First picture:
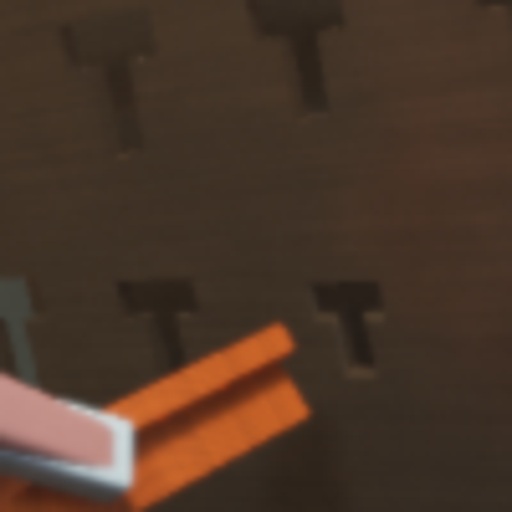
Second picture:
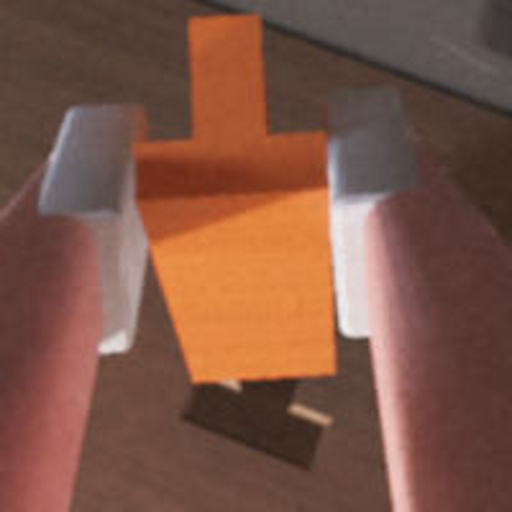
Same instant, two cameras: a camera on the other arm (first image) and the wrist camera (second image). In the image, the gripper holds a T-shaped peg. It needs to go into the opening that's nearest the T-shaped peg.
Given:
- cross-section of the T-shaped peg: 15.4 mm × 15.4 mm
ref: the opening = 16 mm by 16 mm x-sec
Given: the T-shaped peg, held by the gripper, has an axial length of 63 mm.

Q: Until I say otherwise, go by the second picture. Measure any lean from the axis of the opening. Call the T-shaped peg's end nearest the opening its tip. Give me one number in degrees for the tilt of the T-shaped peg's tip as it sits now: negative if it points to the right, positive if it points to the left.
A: -1.8°
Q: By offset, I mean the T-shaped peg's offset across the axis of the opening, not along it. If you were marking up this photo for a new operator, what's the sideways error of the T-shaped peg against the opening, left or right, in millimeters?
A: Left, 1.2 mm
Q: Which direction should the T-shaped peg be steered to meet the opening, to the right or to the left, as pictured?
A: It should be steered to the right.
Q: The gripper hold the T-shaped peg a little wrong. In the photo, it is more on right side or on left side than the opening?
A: Left side
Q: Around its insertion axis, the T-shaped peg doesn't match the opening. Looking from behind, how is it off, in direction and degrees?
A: Counter-clockwise by 25.0°
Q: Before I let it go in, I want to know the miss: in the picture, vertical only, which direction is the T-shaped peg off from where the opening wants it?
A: Up
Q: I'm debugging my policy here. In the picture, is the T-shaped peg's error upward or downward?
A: Upward
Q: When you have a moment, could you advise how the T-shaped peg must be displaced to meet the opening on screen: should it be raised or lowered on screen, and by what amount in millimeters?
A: Lowered, 2.7 mm
